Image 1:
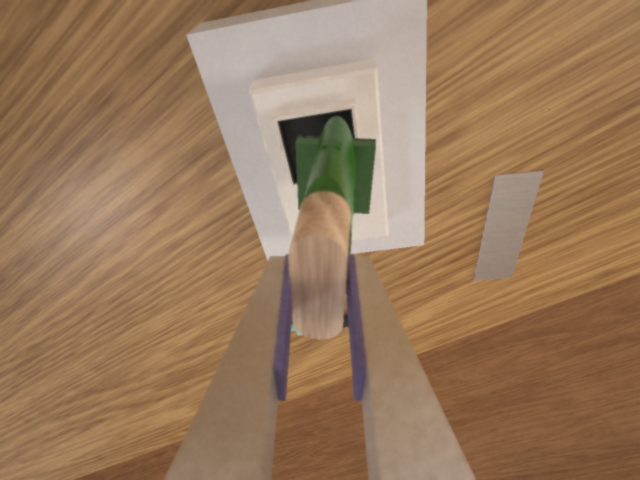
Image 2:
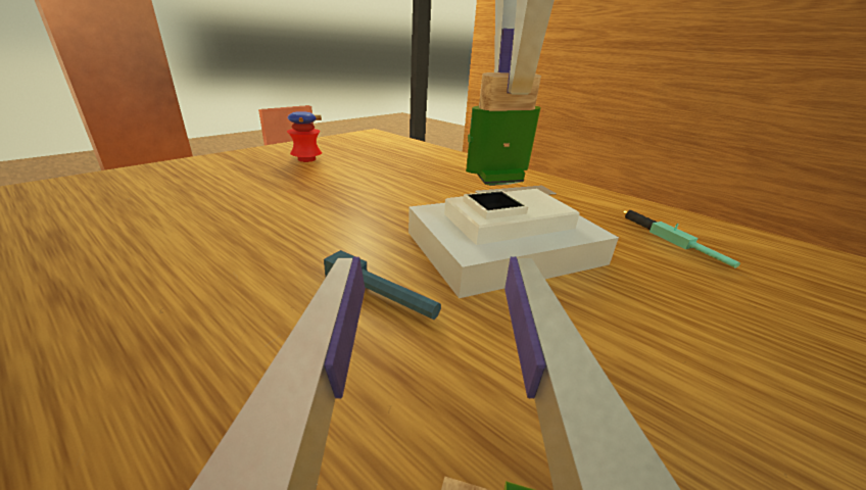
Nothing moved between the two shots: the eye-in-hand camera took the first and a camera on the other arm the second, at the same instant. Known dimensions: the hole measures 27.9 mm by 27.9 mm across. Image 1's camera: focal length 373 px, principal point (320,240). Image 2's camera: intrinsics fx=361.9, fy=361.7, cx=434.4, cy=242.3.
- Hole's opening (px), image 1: (320,149)
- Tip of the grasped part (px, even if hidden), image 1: (336,165)
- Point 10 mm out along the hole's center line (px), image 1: (320,161)
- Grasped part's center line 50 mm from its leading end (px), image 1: (324,246)
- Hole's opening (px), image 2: (495,200)
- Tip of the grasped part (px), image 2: (495,181)
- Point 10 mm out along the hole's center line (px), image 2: (497,186)
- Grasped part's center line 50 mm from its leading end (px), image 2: (507,107)
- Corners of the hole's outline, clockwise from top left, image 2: (468,194), (501,191), (523,205), (488,210)
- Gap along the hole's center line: 0.0114 m
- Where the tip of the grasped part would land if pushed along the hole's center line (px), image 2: (493,196)
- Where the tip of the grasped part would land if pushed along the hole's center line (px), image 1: (335,152)

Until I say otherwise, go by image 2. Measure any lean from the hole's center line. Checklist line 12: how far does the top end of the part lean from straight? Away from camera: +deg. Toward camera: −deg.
-5.9°

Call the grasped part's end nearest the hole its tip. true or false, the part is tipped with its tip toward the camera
false

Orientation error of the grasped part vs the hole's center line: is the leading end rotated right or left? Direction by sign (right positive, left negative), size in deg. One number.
-0.5

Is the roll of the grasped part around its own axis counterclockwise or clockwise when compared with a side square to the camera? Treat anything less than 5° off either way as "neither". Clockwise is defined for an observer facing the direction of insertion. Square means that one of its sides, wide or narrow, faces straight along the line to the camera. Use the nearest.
Counterclockwise

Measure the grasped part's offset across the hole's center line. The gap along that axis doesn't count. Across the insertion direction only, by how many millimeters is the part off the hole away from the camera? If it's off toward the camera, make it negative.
+6.3 mm

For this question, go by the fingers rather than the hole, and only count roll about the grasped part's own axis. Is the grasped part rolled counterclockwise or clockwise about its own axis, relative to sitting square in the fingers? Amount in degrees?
Clockwise, 0.1°

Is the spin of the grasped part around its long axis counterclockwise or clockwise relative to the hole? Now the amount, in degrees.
Clockwise, 9.7°

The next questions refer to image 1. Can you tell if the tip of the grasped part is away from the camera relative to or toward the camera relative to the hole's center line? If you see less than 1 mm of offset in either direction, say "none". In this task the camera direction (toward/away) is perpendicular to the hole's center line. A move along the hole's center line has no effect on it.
Away

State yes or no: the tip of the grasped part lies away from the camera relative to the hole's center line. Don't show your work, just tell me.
Yes
